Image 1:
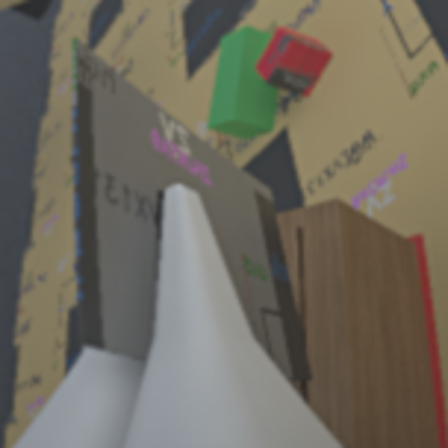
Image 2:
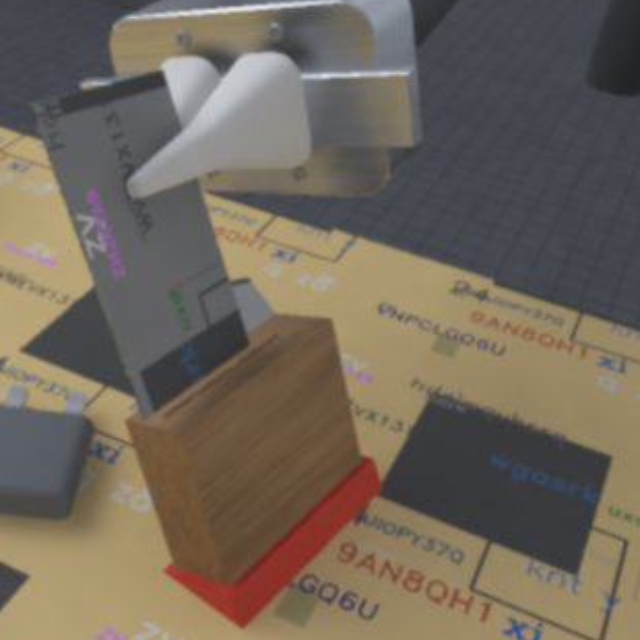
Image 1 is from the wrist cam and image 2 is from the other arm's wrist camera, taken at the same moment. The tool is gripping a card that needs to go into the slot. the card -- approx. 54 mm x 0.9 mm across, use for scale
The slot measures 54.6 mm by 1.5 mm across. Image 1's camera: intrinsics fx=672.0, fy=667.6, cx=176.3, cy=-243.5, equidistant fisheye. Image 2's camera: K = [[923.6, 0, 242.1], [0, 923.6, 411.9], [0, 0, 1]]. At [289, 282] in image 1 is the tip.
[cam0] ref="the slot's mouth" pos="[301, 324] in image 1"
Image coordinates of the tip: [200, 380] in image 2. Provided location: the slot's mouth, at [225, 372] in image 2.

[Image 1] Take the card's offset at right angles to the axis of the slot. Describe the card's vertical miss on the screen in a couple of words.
Too far up
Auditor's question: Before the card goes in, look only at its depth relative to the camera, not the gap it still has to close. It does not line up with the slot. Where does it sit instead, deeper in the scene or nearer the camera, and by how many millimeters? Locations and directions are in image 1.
Deeper in the scene, 6.1 mm
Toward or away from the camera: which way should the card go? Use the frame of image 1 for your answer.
Toward the camera
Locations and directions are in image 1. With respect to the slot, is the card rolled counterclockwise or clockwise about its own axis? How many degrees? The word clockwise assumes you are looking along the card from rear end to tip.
Counterclockwise, 8°
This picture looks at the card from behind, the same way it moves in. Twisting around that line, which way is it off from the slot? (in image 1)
Counterclockwise.
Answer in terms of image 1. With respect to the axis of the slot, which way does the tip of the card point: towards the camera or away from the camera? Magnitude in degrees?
Away, 9°
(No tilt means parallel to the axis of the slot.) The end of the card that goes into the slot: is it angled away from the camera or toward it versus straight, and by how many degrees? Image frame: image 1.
Away from the camera, 9°
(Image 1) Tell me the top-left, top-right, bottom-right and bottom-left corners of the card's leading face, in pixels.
[268, 195], [271, 194], [312, 375], [308, 376]
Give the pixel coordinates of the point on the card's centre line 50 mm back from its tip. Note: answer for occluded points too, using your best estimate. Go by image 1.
[190, 237]
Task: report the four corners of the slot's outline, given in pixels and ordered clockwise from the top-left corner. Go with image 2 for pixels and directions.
[164, 414], [276, 334], [279, 334], [168, 415]
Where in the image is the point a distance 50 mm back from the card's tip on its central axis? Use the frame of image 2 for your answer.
[145, 216]
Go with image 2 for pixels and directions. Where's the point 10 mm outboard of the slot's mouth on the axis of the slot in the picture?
[217, 343]
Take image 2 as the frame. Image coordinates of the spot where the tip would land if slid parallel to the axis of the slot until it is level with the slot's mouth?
[203, 390]
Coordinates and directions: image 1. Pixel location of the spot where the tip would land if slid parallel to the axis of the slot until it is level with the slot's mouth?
[296, 284]
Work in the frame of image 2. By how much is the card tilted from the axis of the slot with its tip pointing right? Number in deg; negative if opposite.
+3
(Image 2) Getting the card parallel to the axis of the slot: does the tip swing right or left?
Left
